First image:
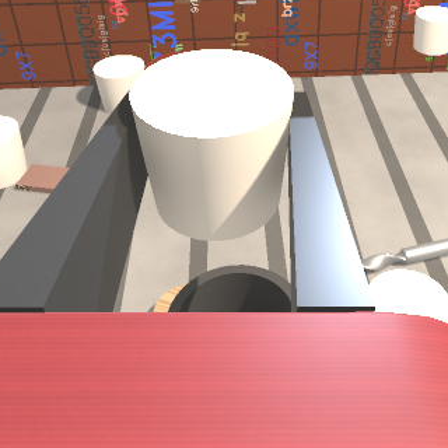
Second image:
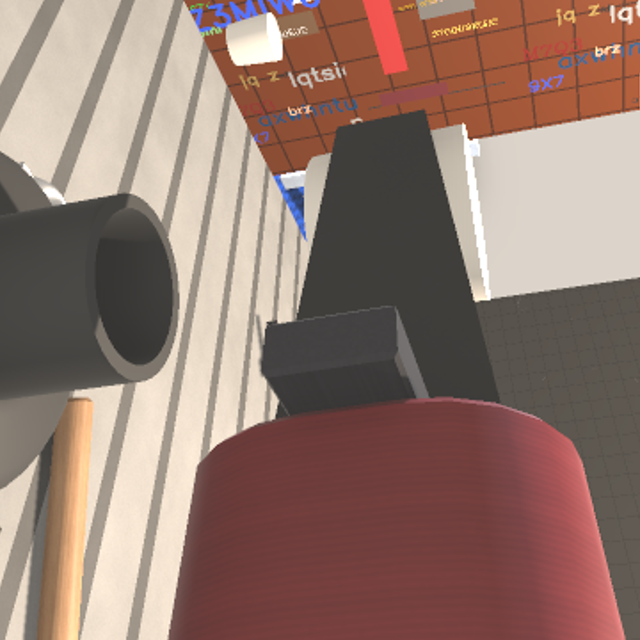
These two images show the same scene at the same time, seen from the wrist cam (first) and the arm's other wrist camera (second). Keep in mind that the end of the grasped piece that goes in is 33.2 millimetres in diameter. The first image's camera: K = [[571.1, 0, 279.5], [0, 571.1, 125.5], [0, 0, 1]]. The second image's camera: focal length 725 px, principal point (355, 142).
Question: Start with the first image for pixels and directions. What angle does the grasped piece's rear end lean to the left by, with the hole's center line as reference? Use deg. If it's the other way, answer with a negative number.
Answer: -1
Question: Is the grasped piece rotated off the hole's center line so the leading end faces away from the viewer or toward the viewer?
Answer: away
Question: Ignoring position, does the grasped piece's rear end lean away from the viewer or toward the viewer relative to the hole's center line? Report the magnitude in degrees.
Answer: toward, 2°
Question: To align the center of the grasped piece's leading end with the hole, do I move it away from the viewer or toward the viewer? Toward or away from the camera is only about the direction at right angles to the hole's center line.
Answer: toward
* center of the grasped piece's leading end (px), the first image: (218, 194)
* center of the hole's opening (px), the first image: (236, 318)
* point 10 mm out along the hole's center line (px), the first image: (235, 295)
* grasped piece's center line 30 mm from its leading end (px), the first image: (213, 93)
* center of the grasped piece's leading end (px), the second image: (325, 229)
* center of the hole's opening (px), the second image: (137, 284)
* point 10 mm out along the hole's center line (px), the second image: (180, 277)
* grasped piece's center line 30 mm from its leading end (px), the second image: (470, 211)
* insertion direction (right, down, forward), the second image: [-0.97, 0.18, 0.17]
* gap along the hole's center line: 43 mm
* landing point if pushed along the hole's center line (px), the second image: (136, 260)
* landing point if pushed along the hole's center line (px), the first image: (226, 306)
